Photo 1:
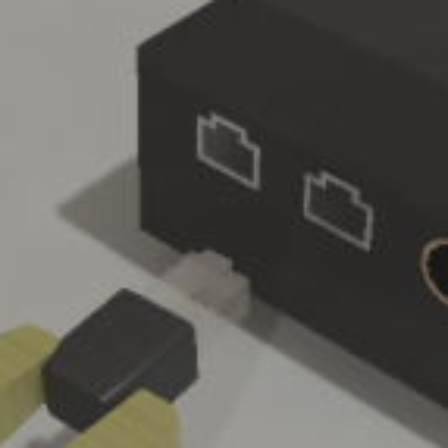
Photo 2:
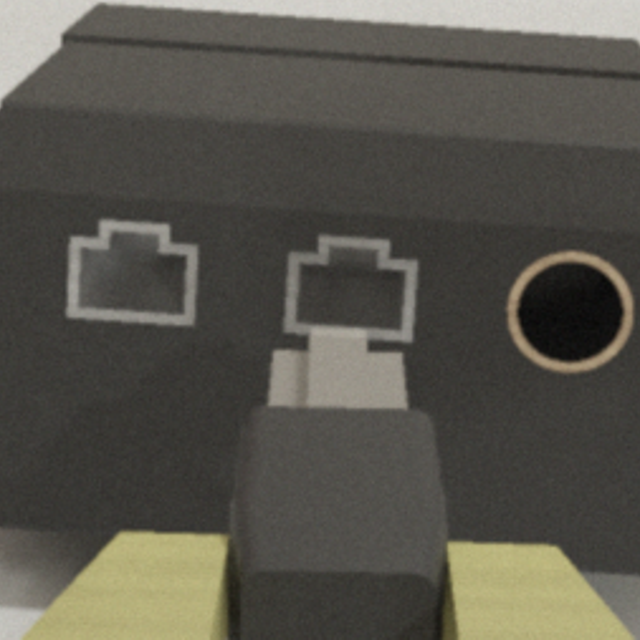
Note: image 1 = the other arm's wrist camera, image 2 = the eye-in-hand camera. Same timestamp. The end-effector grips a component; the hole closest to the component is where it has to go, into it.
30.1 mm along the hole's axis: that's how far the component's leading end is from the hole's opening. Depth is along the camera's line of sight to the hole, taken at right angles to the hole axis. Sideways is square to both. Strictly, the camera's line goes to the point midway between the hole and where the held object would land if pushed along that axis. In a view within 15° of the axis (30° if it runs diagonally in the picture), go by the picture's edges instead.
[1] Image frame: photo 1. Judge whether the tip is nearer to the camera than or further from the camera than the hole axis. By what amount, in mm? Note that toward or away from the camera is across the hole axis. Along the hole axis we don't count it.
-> Nearer, 3 mm
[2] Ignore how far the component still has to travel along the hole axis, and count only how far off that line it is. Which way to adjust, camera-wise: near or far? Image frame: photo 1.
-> Far.
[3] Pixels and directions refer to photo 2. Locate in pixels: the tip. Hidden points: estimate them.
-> (336, 384)
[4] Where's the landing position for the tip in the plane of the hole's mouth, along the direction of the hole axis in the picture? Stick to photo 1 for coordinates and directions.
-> (335, 192)
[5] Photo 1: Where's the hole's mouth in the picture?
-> (337, 211)
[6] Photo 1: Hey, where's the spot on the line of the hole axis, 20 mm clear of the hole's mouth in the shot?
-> (264, 269)
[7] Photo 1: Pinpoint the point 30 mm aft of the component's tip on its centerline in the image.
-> (96, 389)
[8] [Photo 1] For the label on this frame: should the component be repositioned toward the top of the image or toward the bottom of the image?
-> Bottom
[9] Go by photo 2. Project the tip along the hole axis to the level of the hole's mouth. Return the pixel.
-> (345, 262)
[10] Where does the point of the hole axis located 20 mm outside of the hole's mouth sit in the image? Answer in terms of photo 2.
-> (346, 376)
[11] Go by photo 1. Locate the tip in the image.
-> (221, 279)
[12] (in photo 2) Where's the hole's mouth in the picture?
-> (350, 296)
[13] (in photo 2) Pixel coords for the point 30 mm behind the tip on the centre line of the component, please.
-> (336, 600)
